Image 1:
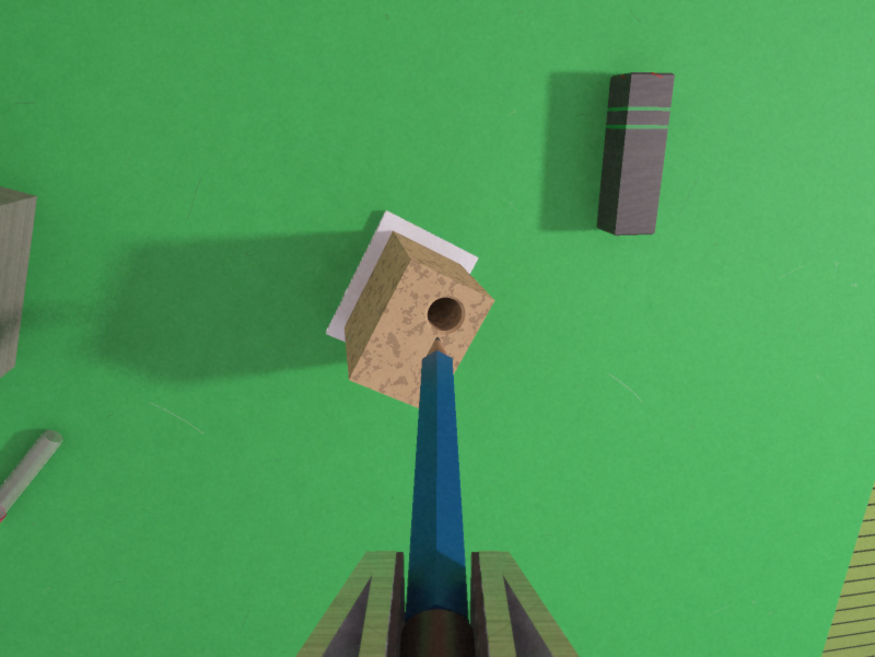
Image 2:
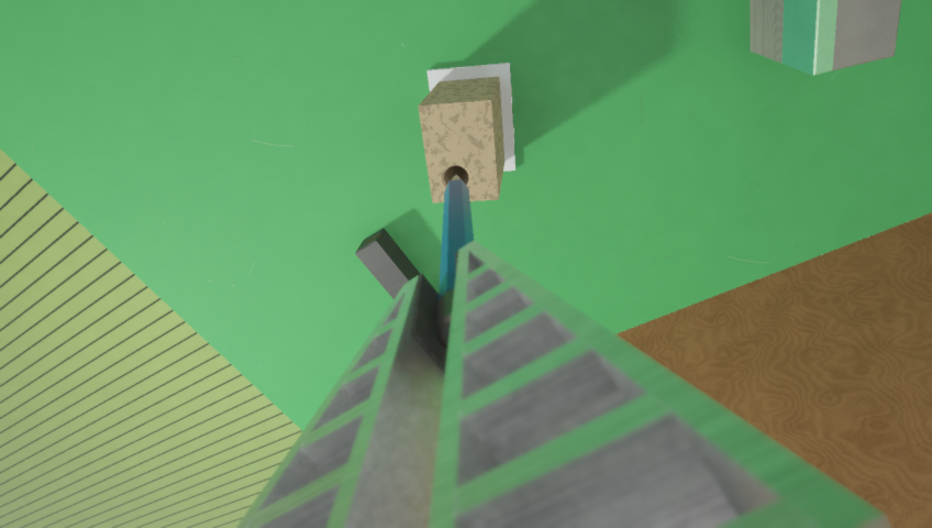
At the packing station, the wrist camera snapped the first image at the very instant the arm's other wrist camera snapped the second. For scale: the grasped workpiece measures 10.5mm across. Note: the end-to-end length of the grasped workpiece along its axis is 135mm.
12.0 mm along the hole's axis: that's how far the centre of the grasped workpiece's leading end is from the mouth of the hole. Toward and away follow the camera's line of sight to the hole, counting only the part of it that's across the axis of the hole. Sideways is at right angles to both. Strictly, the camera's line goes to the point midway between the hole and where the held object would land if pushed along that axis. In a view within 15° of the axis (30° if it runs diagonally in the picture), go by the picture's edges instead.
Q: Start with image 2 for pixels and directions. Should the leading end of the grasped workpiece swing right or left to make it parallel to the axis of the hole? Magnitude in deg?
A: Right, 6 deg
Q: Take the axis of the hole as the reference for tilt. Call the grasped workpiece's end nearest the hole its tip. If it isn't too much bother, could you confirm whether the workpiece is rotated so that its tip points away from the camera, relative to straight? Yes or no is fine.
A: Yes
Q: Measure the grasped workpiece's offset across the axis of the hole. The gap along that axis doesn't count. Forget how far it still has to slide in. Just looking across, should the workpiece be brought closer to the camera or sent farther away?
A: farther away
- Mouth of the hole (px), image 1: (445, 315)
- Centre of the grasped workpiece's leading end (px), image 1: (437, 338)
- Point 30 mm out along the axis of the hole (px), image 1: (463, 344)
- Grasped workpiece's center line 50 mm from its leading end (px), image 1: (437, 405)
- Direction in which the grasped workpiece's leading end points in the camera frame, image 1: [0.00, -0.33, 0.94]
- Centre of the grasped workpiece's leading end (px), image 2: (456, 175)
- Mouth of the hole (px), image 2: (456, 178)
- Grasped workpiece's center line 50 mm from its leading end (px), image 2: (457, 210)
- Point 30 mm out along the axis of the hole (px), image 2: (446, 202)
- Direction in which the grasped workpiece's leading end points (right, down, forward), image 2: [-0.02, -0.43, 0.90]
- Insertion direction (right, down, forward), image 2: [0.12, -0.51, 0.85]
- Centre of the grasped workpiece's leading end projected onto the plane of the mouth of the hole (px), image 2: (459, 166)
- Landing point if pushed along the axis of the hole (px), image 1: (431, 326)
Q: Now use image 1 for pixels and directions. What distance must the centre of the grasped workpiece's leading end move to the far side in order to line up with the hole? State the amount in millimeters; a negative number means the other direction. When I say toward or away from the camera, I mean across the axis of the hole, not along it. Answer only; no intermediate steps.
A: -1.3
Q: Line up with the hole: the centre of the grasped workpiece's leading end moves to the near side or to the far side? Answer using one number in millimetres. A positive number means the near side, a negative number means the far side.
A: 1.3
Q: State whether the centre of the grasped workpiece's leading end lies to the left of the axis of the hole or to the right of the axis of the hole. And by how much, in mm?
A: Left, 6.3 mm
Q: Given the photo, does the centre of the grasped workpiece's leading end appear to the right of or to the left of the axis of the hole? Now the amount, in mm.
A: Left, 6.3 mm
